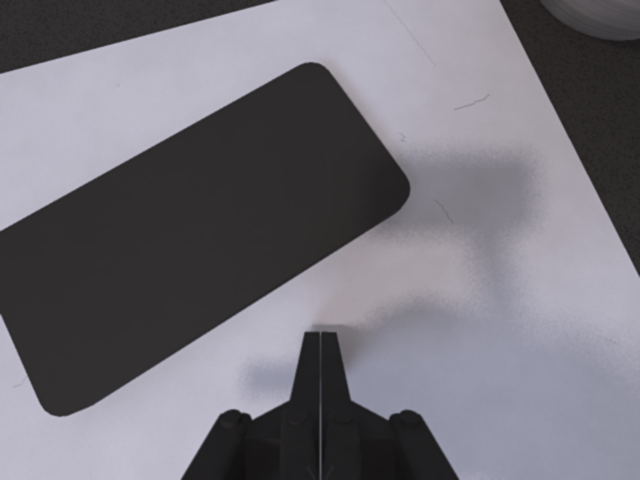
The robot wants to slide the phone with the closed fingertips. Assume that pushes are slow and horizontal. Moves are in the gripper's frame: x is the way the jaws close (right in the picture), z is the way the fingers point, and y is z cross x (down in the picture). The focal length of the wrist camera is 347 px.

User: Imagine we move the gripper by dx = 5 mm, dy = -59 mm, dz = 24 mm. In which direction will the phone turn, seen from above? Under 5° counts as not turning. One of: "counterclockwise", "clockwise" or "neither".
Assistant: counterclockwise
